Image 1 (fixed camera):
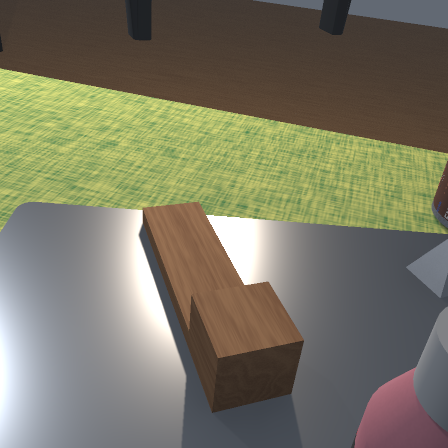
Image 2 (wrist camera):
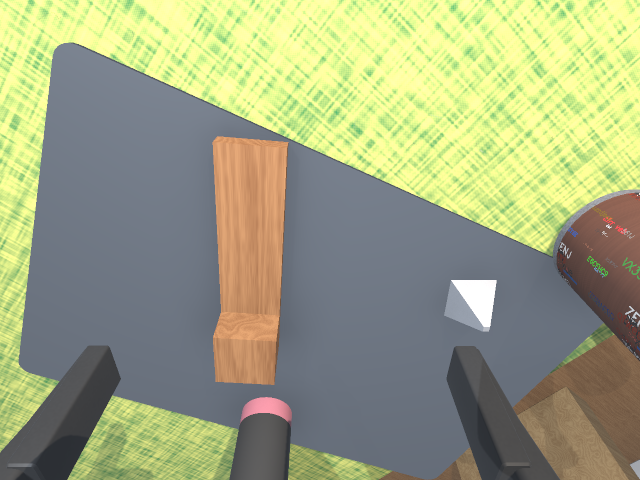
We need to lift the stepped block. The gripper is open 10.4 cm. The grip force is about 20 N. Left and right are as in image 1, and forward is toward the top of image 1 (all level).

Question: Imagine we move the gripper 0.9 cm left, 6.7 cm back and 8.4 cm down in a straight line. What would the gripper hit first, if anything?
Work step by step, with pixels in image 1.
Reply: Path of the gripper's tip: (242, 33) to (211, 234)
Height above the table: 13.4 cm to 5.0 cm
Nothing is in the way.
Answer: Nothing
